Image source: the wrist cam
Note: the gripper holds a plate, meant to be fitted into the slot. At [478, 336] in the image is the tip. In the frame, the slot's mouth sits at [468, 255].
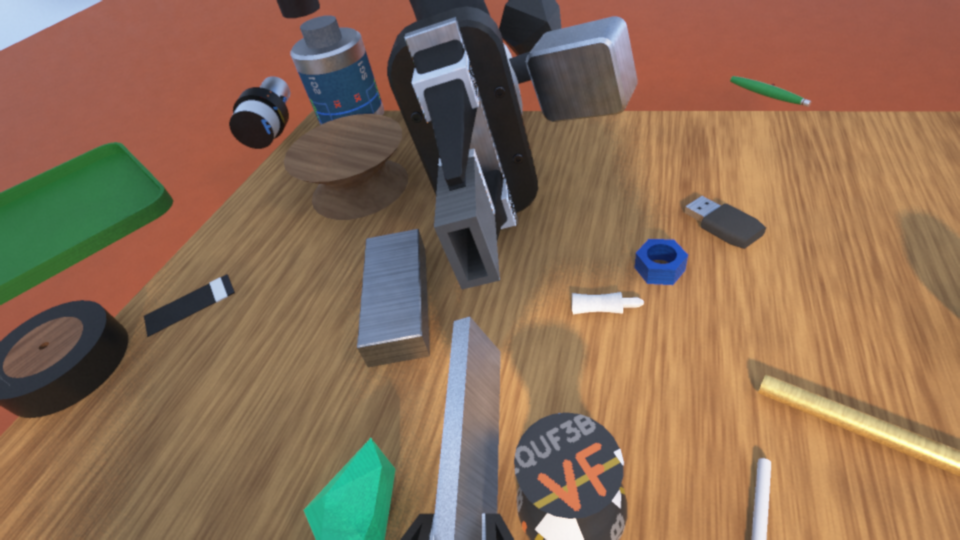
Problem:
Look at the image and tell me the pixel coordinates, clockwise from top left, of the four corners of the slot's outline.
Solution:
[447, 232], [469, 227], [488, 276], [467, 280]
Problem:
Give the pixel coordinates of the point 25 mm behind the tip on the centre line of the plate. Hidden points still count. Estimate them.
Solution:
[473, 411]
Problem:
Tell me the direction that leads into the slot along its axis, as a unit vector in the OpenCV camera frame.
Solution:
[-0.02, -0.65, 0.76]
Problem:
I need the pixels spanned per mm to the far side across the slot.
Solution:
2.3
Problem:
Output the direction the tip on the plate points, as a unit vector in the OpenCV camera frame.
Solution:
[0.04, -0.73, 0.68]
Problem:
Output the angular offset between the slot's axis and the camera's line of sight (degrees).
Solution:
39
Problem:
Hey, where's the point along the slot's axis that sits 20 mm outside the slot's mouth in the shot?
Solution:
[468, 296]
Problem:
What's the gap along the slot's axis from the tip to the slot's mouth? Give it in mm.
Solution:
28.4 mm
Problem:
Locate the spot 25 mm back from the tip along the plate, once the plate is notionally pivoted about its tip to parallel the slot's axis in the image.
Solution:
[480, 405]
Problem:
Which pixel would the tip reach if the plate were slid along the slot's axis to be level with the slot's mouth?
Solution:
[476, 275]
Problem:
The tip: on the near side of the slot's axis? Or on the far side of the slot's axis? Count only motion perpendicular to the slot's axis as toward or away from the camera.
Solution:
Far side
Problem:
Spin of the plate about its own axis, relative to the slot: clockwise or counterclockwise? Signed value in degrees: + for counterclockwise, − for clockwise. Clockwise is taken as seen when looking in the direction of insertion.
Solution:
11
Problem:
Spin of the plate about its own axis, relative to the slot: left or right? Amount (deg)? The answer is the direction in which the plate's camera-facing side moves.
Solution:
11° left
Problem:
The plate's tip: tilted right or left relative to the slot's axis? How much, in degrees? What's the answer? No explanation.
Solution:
4° right
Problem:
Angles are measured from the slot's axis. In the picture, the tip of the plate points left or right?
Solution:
right
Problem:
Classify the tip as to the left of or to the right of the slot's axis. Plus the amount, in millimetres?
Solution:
2.6 mm right
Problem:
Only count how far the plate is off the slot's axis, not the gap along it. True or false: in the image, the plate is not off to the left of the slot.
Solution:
True
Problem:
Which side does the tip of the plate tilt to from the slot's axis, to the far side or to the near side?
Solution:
Near side
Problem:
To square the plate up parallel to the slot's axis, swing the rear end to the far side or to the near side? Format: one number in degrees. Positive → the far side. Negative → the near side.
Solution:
-6
